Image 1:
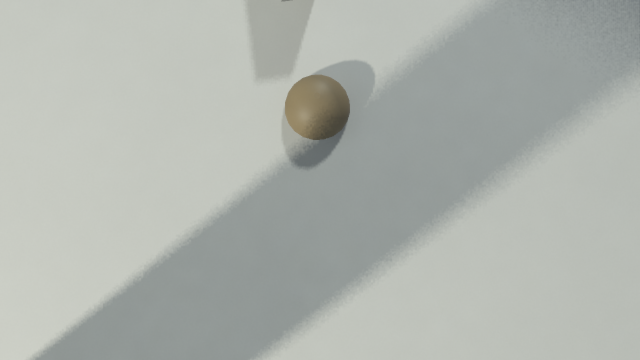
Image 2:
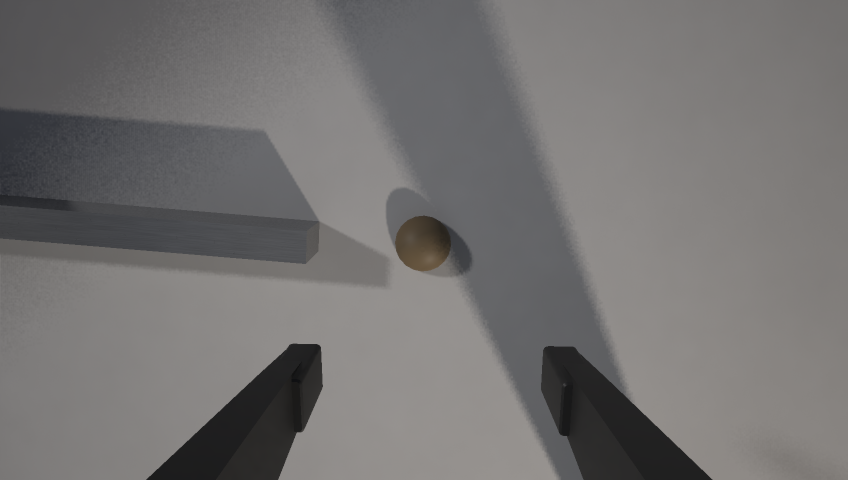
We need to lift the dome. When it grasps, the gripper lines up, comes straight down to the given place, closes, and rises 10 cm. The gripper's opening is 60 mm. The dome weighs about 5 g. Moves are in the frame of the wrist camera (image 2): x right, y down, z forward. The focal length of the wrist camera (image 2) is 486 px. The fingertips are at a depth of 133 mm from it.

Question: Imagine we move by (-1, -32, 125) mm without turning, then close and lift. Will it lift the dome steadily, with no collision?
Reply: No.

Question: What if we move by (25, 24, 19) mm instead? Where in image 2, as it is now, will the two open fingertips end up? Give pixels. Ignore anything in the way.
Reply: (415, 427) and (607, 430)

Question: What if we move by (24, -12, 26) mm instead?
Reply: (412, 308) and (596, 310)

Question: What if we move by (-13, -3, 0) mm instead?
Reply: (276, 357) and (495, 359)

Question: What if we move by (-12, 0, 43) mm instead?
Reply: (314, 336) and (480, 337)
